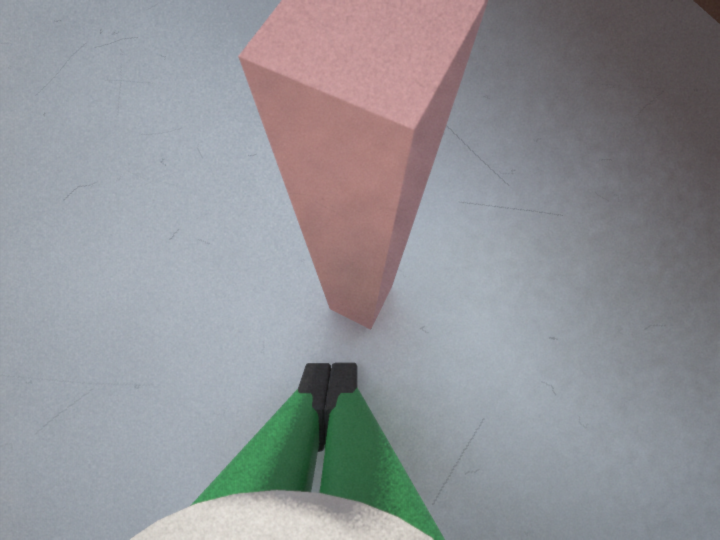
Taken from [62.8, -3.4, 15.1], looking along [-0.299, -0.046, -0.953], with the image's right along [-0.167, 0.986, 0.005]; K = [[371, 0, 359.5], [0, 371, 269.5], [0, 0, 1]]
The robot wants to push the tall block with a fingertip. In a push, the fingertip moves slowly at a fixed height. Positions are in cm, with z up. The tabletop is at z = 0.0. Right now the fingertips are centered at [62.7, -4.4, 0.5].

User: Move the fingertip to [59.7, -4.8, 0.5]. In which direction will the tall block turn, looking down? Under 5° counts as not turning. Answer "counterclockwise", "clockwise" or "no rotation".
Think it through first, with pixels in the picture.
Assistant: The push goes from [331, 380] to [335, 301].
In the picture, it goes mostly up.
The center of mass is at [363, 243]. Projected to the push's height, it's at [361, 294].
The push's line passes left of the center of mass.
Pushing up, left of the center of mass, turns it clockwise.
Answer: clockwise

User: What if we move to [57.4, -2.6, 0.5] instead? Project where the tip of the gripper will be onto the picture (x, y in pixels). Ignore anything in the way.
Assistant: [398, 257]

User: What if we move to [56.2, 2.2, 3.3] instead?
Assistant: [545, 221]

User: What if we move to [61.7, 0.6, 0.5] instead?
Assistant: [465, 377]

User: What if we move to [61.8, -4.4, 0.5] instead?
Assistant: [336, 356]
